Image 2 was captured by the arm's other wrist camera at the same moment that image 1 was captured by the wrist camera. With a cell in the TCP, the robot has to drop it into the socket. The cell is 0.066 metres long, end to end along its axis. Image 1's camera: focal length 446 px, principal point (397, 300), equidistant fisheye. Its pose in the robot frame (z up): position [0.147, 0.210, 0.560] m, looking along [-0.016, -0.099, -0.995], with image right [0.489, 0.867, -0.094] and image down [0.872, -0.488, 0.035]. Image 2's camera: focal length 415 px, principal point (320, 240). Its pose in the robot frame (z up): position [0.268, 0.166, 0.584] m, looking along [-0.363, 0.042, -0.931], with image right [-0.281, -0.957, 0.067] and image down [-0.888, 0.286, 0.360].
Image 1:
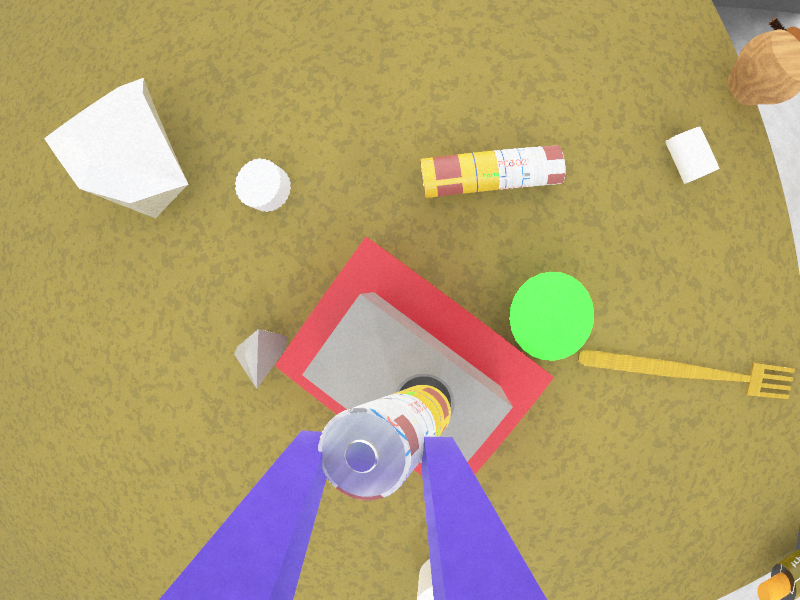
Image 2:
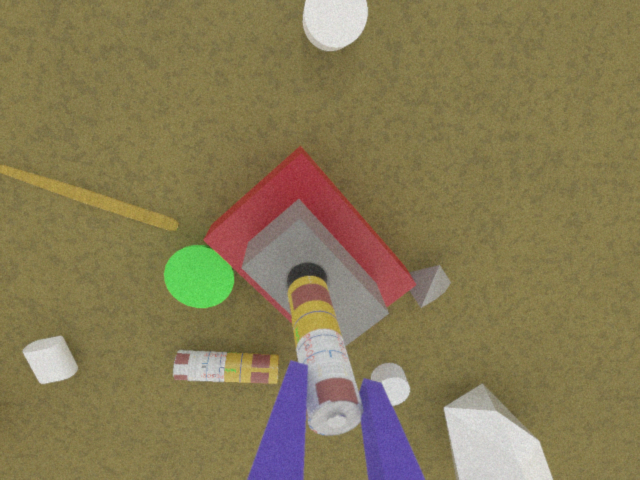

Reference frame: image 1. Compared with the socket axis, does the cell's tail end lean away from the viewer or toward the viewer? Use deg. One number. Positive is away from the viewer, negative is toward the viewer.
-8
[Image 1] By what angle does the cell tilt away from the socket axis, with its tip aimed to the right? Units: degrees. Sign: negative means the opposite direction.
9
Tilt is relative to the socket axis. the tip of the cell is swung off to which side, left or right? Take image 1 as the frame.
right
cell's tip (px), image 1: (423, 412)
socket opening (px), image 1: (423, 403)
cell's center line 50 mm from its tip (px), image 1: (383, 440)
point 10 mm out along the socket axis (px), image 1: (422, 411)
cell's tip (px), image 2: (307, 291)
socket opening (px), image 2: (307, 282)
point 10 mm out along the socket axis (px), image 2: (308, 292)
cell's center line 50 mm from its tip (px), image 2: (327, 380)
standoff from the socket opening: 10.1 mm
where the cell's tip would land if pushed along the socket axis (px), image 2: (306, 281)
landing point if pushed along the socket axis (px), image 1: (424, 404)
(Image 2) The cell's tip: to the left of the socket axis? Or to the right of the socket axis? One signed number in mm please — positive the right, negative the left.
-0.2
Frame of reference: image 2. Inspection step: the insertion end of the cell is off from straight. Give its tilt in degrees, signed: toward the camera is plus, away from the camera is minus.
11°
